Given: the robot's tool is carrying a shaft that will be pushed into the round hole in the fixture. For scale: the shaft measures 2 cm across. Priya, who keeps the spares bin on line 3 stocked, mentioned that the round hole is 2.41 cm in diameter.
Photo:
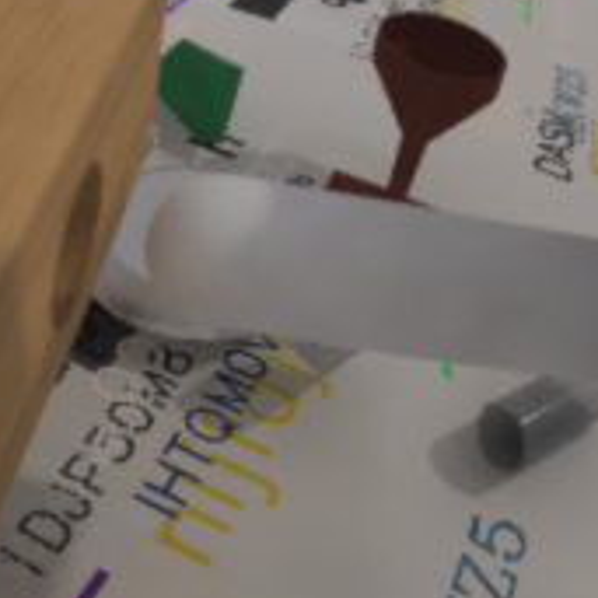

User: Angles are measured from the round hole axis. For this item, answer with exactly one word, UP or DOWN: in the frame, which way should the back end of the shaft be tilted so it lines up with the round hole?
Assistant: DOWN
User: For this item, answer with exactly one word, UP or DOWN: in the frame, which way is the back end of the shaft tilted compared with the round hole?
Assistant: UP
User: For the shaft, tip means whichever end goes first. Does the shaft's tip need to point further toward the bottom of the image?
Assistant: No
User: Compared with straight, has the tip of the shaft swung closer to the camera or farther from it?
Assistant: closer
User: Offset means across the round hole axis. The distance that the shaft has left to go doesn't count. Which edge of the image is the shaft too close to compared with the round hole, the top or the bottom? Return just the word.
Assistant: top
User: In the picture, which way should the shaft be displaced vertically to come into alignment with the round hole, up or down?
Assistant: Down
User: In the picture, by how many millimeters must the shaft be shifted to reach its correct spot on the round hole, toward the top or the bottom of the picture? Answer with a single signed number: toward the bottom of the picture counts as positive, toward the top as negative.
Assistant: +3 mm
